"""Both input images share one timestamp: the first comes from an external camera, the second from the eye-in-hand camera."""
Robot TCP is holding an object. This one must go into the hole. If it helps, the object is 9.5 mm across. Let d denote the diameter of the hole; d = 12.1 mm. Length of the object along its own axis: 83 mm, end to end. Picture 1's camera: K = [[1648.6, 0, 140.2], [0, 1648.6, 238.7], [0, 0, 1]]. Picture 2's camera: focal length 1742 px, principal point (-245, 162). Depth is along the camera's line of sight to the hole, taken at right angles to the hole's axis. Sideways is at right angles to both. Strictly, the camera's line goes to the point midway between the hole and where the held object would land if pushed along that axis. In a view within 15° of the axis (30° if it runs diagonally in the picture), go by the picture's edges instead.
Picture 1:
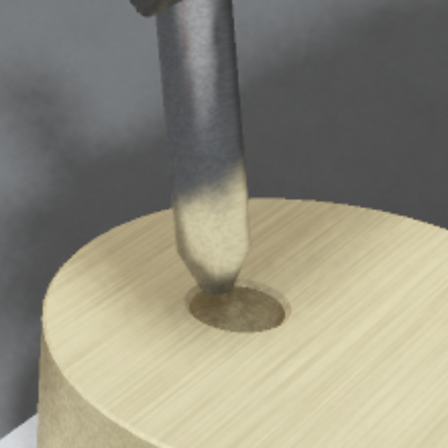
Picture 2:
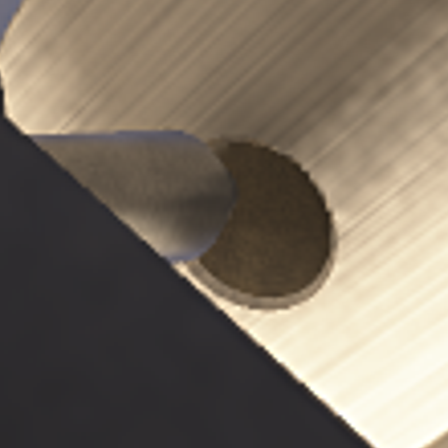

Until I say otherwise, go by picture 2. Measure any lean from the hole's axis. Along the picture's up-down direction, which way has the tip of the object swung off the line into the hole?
Downward

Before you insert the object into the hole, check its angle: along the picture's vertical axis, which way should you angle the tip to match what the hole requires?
Up
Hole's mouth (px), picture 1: (237, 304)
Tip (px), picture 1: (217, 290)
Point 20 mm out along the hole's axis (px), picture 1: (253, 160)
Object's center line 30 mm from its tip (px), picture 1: (197, 54)
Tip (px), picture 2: (215, 192)
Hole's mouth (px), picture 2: (248, 224)
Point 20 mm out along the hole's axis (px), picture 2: (102, 333)
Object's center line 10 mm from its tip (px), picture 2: (133, 199)
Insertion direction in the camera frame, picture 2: [0.66, -0.33, 0.68]
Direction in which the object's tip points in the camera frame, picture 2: [0.74, -0.04, 0.67]
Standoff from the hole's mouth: 0.7 mm
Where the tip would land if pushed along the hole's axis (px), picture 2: (220, 188)
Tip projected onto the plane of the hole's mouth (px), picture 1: (216, 295)
